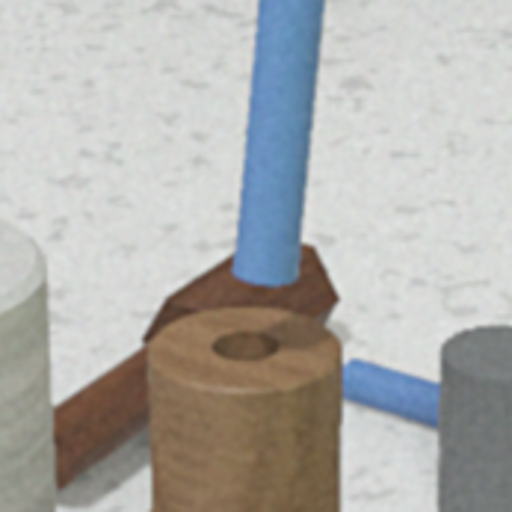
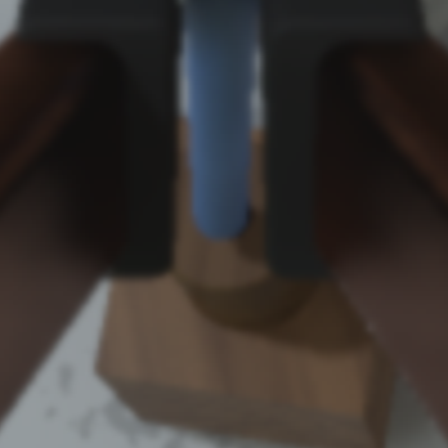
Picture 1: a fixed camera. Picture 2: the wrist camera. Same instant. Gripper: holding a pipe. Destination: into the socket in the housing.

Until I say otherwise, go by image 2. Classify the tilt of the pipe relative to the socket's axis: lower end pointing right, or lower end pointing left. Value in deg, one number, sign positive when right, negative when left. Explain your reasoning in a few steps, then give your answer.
Lower end at (220, 213)
50 mm back along its center line: (220, 116)
If it were straight, that would be at (156, 94)
The difference has a component of 64.2 px right
At about 10.37 px/mm, that's 64.2 / 10.37 = 6.2 mm
Its top leans asin(6.2 / 50) = 7° that way, so its lower end points left
So: -7
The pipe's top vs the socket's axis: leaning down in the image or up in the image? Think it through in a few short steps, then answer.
Lower end at (220, 213)
50 mm back along its center line: (220, 116)
If it were straight, that would be at (156, 94)
The difference has a component of 23.1 px down in the image
At about 10.1 px/mm, that's 23.1 / 10.1 = 2.3 mm
Its top leans asin(2.3 / 50) = 3° that way, so its lower end points up in the image
So: Down
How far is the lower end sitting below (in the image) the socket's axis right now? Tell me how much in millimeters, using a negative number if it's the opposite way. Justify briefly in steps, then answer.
Lower end at (220, 213), socket at (225, 212)
Gap along the axis ≈ 7.7 mm
Pushed straight in, it lands at (228, 228)
Its miss has a component of 15.9 px down in the image
Scale that way ≈ 8.39 px/mm
Offset = 15.9 / 8.39 = 1.9 mm
So: 1.9
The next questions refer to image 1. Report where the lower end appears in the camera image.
(265, 274)
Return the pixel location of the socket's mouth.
(245, 346)
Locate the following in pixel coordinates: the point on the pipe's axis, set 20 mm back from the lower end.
(285, 66)
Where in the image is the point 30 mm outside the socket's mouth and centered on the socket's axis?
(243, 45)
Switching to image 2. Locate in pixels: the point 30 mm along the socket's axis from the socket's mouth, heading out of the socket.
(191, 148)
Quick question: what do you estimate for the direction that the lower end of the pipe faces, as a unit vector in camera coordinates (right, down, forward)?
[-0.02, 0.30, 0.95]
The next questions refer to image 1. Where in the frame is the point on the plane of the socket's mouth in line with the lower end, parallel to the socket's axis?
(265, 348)
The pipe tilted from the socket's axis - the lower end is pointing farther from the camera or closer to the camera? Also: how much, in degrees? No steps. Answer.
Closer, 5°
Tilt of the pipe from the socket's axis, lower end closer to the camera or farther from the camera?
Closer
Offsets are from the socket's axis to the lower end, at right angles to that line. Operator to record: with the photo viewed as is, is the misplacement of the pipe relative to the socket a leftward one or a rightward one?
Rightward
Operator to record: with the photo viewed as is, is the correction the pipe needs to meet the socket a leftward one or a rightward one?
Leftward
